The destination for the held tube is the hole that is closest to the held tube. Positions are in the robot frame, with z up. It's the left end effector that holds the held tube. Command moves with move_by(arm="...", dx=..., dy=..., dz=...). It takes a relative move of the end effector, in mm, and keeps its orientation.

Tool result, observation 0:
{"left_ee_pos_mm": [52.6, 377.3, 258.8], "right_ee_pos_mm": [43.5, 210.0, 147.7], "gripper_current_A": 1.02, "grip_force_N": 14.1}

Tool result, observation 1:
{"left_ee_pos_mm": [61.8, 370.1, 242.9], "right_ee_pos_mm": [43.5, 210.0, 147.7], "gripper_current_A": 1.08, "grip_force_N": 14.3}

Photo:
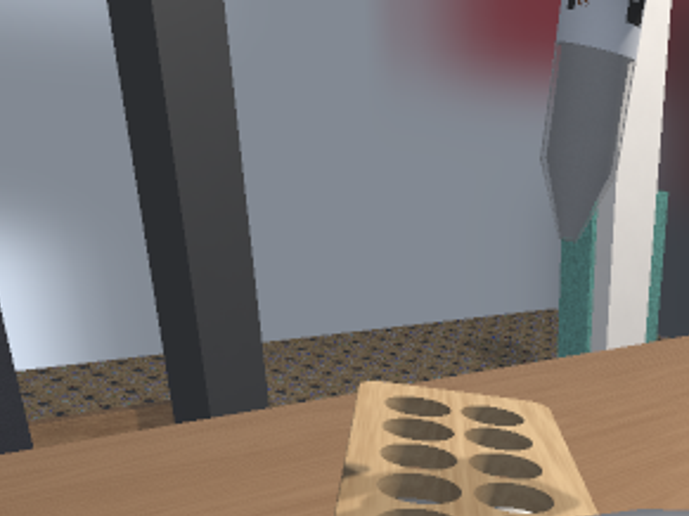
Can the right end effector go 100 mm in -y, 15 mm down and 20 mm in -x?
move_by(arm="right", dx=-20.0, dy=-100.0, dz=-15.0)

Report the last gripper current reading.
1.08 A
